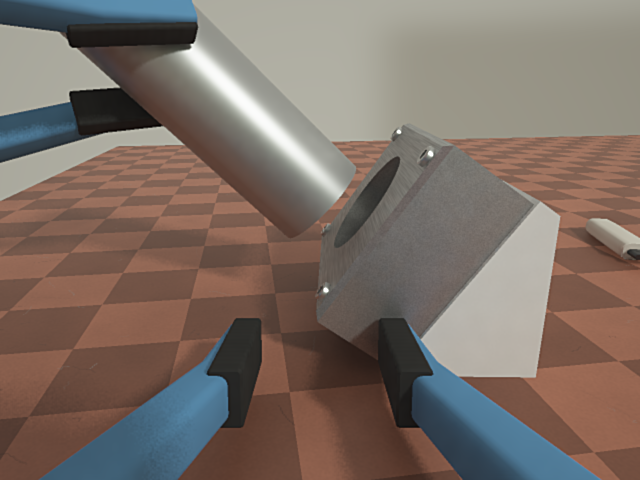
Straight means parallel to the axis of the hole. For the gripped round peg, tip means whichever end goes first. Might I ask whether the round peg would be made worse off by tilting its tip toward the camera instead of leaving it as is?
No
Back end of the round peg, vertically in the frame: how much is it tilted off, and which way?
9°, up
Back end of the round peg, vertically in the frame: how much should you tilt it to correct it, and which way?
9°, down
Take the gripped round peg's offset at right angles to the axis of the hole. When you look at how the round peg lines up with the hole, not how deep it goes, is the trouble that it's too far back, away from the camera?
Yes
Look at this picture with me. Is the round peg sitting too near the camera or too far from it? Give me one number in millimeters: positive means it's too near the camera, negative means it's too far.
-11 mm
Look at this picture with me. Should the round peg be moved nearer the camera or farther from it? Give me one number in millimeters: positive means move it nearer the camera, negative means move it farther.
+11 mm
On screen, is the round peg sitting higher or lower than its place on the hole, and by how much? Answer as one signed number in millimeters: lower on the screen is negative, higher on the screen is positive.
-8 mm
